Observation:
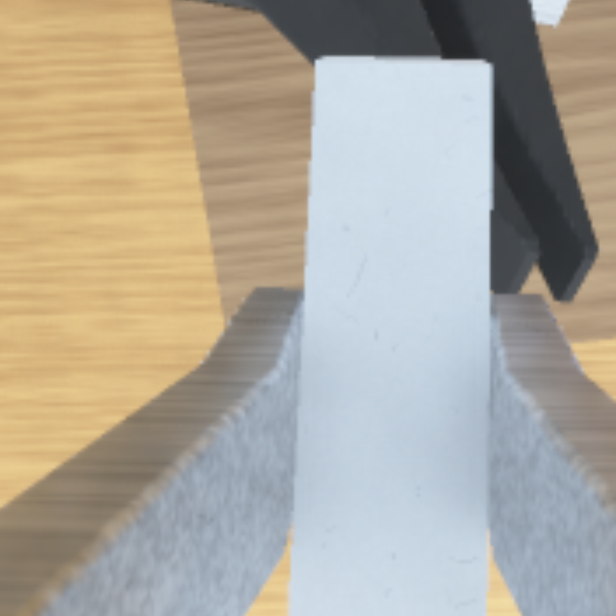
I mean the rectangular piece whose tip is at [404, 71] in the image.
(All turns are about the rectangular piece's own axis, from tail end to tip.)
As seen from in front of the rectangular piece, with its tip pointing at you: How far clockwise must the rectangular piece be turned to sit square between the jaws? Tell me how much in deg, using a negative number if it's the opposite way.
0.0
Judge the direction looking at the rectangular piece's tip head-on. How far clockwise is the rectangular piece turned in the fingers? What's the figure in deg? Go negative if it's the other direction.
0.0
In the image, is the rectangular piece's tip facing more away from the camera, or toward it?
Away
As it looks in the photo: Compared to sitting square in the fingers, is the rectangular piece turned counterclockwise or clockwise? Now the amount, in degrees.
0.0°
